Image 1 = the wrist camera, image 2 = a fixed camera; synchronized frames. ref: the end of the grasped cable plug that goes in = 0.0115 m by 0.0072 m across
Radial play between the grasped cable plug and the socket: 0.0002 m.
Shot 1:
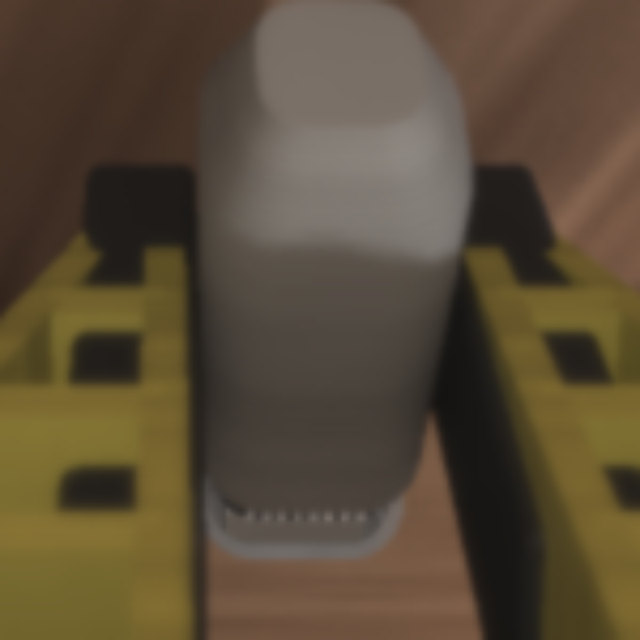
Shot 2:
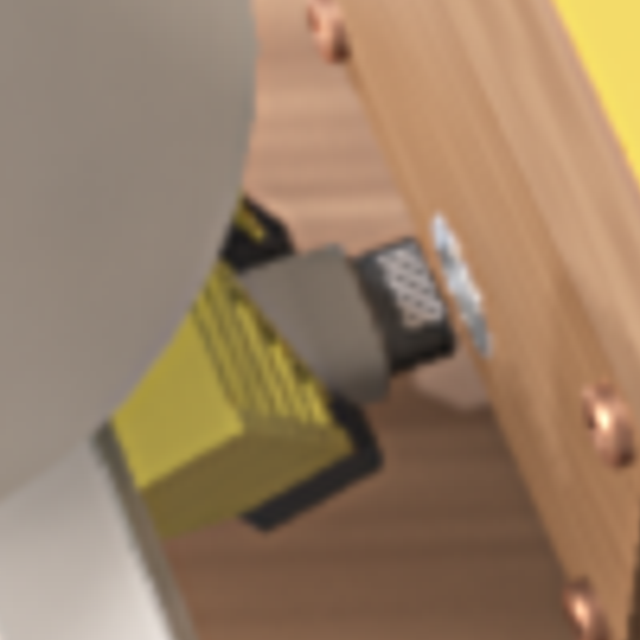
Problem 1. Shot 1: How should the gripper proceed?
It's lined up and straight, so guide it straight in.
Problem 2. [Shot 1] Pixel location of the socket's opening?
(297, 483)
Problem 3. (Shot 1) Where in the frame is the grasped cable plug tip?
(301, 464)
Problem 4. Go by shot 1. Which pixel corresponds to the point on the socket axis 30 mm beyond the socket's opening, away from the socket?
(322, 226)
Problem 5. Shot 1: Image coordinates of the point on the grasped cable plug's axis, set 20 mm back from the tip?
(317, 298)
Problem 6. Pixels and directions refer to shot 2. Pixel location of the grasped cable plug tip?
(434, 295)
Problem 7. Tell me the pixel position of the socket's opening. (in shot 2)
(461, 287)
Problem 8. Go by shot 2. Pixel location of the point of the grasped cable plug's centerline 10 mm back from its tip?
(331, 330)
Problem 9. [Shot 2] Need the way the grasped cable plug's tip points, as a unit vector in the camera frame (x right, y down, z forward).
[0.94, -0.30, 0.17]
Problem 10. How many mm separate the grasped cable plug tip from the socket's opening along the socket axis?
2.6 mm
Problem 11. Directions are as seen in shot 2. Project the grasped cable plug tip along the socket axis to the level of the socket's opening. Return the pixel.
(461, 286)
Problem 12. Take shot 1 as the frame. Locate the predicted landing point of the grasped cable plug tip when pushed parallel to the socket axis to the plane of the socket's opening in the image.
(299, 483)
